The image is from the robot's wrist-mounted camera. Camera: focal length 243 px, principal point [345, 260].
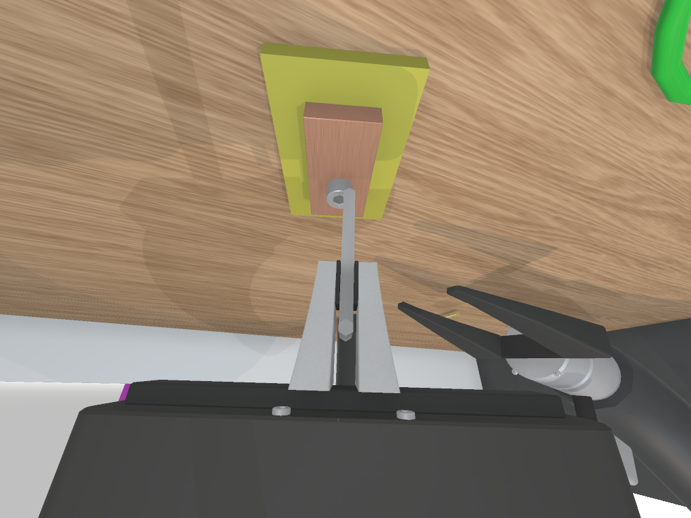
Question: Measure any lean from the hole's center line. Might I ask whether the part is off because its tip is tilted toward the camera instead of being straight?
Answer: Yes
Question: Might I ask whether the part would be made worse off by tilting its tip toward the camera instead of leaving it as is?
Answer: Yes
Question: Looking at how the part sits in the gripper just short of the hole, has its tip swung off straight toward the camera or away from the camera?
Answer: Its tip has swung 5.7° toward the camera.
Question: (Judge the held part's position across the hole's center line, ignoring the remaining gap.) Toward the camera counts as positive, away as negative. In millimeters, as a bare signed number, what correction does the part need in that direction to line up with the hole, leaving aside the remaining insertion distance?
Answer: -7.6
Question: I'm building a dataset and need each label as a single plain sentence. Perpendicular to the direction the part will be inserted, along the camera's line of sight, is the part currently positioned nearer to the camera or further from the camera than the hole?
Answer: It is positioned nearer to the camera.
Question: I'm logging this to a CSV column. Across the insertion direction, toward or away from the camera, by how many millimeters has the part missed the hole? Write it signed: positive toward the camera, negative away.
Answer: 7.6
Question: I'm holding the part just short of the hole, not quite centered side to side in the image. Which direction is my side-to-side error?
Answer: Rightward.
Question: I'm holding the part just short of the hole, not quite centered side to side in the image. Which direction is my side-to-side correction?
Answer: Leftward.
